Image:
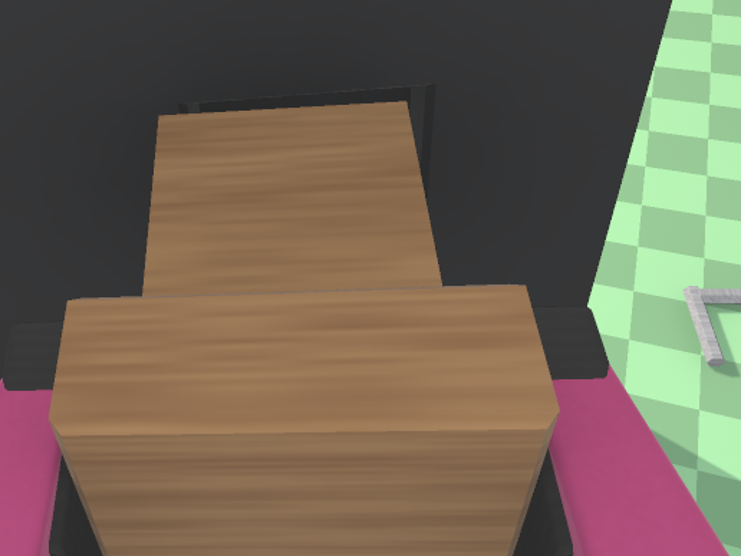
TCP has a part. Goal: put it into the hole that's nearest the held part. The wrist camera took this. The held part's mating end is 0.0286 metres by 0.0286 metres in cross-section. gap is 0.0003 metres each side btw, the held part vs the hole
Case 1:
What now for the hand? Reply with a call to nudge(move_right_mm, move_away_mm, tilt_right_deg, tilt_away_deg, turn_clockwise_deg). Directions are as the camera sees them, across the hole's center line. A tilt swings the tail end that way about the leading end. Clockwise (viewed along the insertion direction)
nudge(3.2, 4.2, 0, 0, -1)
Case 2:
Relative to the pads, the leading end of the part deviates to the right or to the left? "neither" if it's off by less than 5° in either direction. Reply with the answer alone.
neither
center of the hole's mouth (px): (309,183)
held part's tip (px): (284,194)
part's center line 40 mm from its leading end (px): (298,488)
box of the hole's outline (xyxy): [186, 90, 427, 260]
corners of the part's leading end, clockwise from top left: (158,115), (406,101), (394,262), (185,270)
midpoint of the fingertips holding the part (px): (293,368)
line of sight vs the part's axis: 46°
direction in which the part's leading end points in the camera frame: [0.06, -0.71, 0.70]
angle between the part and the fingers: 0°
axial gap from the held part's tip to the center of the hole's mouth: 6 mm
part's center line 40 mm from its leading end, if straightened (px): (298,488)
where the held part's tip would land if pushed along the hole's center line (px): (283,163)
